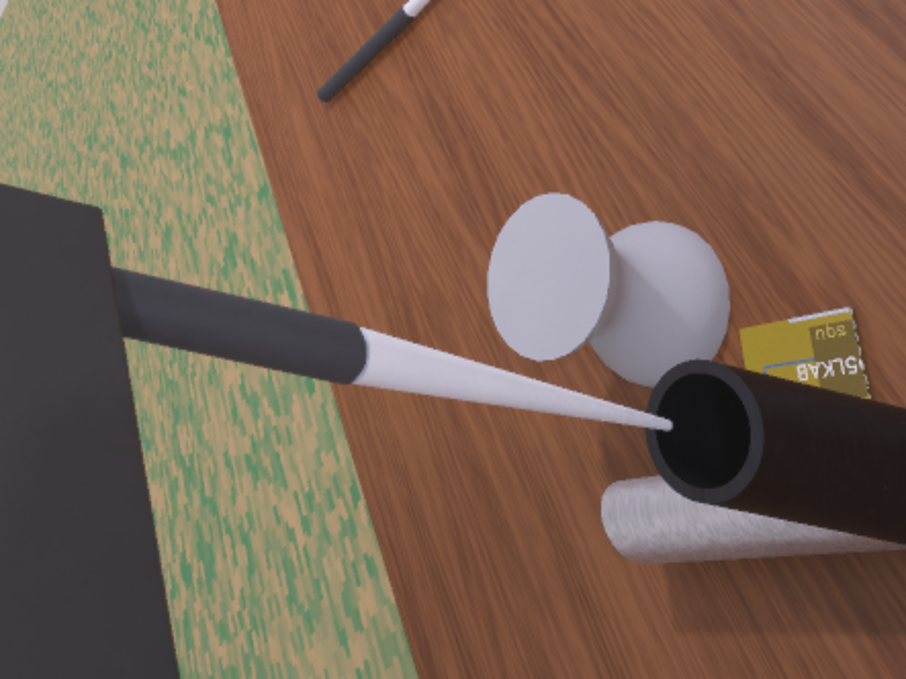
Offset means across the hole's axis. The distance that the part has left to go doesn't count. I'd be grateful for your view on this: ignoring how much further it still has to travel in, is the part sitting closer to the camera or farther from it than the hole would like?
farther
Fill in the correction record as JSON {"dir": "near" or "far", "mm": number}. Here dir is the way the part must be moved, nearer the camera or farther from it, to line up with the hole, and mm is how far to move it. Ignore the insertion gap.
{"dir": "near", "mm": 3.6}
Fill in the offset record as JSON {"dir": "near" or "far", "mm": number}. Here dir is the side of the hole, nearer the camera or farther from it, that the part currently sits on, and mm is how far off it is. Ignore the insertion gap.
{"dir": "far", "mm": 3.6}
